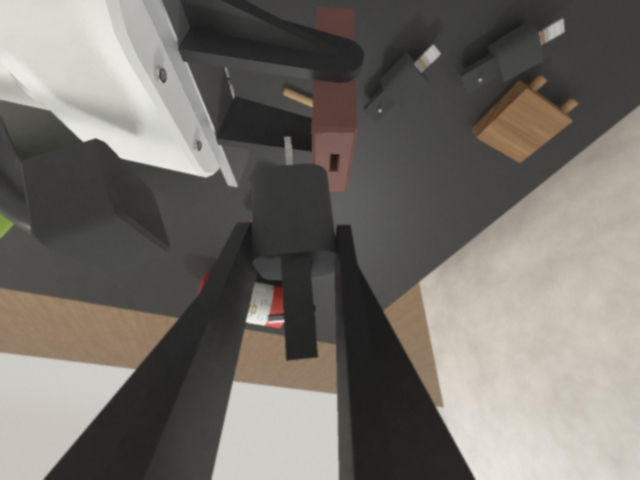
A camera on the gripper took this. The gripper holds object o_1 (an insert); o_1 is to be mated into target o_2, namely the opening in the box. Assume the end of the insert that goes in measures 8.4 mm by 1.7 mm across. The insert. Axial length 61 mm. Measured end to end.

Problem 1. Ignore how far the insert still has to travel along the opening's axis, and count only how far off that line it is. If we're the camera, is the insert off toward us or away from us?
toward us

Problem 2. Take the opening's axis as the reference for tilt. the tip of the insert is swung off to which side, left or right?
left

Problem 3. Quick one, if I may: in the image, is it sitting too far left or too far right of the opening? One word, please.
left
